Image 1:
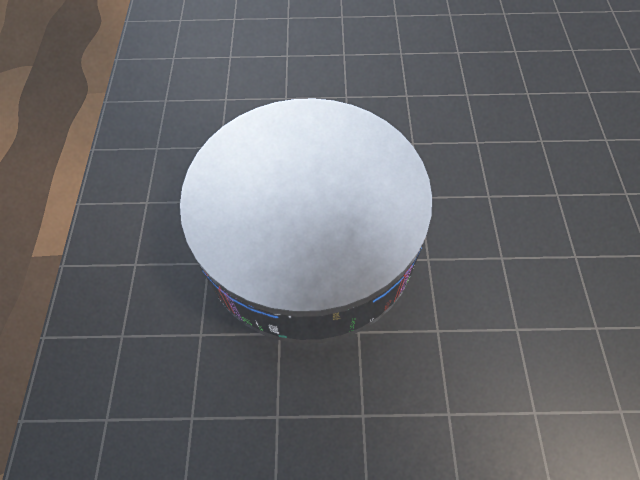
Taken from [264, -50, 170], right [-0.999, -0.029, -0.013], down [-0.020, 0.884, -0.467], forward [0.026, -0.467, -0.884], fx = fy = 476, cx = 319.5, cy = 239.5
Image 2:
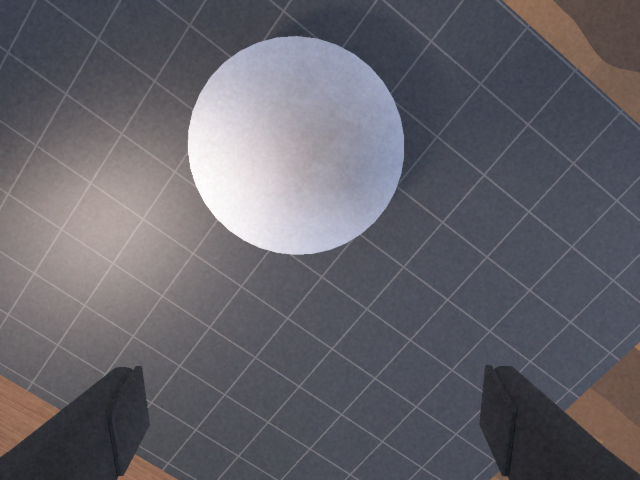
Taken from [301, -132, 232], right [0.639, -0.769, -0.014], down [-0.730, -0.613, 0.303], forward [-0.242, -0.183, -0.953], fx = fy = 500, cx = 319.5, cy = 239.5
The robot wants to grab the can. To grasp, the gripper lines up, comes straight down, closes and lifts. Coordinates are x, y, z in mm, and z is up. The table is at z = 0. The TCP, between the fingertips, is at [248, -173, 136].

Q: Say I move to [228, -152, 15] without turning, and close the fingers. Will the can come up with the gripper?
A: No

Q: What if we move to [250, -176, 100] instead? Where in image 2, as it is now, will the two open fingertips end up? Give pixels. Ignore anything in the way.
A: [200, 324] and [457, 323]

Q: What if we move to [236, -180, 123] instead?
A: [161, 410] and [451, 410]

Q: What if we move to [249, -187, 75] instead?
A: [242, 310] and [460, 309]
